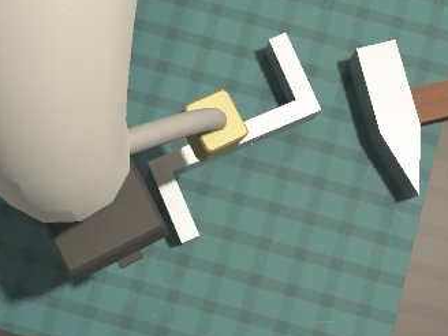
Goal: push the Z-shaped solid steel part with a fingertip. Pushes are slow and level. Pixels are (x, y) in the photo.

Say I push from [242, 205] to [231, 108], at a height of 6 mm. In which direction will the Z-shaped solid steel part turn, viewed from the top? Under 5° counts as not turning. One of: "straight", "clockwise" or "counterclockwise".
straight
